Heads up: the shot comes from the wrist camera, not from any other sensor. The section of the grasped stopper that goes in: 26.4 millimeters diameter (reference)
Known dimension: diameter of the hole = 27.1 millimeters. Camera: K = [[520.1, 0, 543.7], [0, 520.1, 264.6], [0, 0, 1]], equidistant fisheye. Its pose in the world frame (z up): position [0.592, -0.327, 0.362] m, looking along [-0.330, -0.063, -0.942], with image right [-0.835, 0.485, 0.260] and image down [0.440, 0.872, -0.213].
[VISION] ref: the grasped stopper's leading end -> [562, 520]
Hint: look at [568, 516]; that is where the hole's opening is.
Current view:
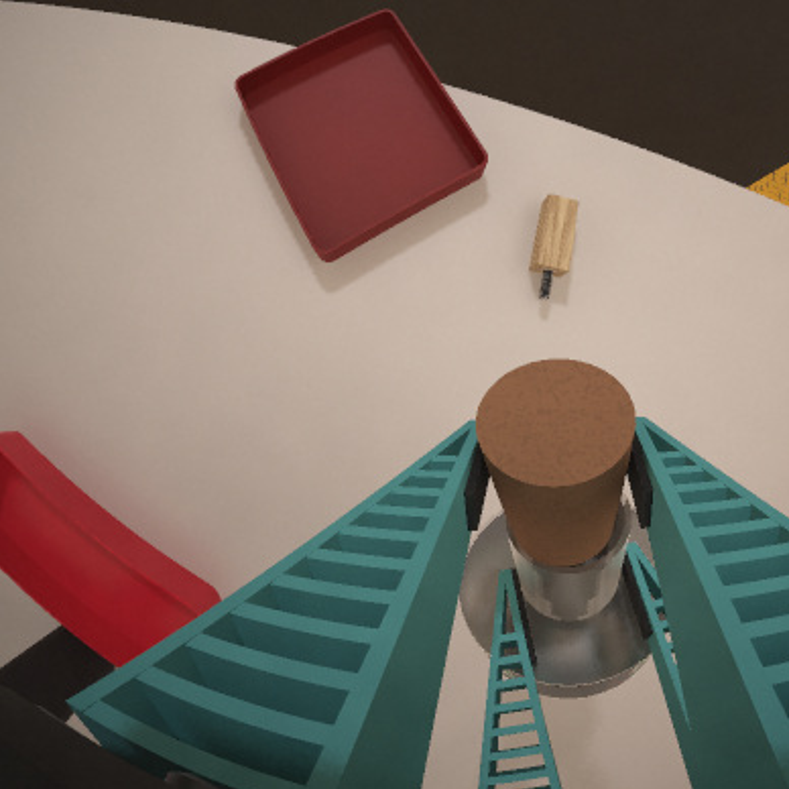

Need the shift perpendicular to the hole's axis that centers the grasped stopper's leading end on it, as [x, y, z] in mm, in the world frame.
[-1.9, -0.1, -0.4]

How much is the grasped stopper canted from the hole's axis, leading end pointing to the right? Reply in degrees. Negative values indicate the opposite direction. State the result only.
+1

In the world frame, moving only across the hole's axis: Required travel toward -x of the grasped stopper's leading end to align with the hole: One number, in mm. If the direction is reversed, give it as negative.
+1.9

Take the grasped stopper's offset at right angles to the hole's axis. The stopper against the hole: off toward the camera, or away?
toward the camera

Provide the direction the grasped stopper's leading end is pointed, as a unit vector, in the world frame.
[0.11, 0.69, -0.72]

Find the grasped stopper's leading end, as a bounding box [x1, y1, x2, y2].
[512, 478, 613, 566]

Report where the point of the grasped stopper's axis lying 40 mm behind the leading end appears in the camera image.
[556, 425]

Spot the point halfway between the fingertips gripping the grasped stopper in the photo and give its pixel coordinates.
[557, 436]

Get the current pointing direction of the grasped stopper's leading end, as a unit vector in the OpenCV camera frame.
[0.06, 0.80, 0.59]

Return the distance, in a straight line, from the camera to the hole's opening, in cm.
12.9 cm

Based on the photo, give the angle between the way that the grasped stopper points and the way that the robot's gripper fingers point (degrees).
61°

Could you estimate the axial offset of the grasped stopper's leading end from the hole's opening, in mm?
0.4 mm

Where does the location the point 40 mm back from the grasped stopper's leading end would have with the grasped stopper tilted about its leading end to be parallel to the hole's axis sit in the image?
[559, 423]

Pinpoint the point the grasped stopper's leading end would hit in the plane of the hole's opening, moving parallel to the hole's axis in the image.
[562, 521]
